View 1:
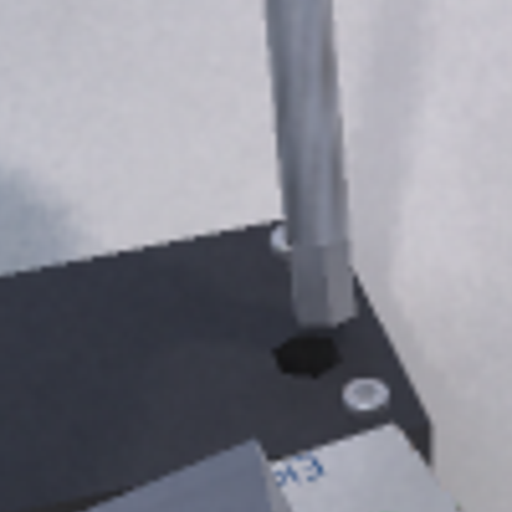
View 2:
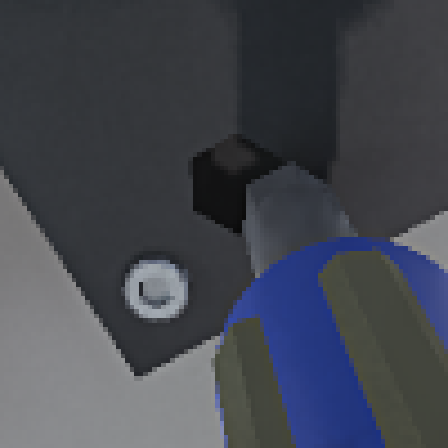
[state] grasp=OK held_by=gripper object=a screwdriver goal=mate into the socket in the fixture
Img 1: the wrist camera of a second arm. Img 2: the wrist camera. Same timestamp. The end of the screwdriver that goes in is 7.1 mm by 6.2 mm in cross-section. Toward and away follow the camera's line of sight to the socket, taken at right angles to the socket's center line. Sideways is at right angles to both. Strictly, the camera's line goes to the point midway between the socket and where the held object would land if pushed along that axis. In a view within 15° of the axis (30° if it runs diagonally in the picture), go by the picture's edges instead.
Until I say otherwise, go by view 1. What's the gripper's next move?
Tilt the screwdriver's back end 2.3° to the right and 14.2° nearer to the camera, pivoting on its tip. Twist it 5.3° anticlockwise, as seen from its back end. Move the screwdriver 2.1 mm to the left and 3.6 mm nearer to the camera. Then guide it straight in.
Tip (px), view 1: (325, 316)
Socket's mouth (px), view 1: (307, 356)
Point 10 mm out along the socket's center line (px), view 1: (303, 283)
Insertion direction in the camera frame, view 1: [0.11, 0.79, 0.60]
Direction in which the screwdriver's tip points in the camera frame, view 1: [0.13, 0.91, 0.39]
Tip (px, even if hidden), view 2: (288, 209)
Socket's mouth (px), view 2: (237, 184)
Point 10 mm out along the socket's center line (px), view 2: (213, 225)
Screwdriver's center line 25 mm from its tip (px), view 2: (317, 283)
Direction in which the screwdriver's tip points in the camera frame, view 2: [-0.16, -0.14, 0.98]
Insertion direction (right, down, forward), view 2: [0.07, -0.25, 0.97]
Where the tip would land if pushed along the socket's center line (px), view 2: (293, 199)
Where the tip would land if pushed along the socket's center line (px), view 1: (325, 334)
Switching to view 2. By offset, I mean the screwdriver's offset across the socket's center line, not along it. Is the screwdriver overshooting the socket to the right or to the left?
right
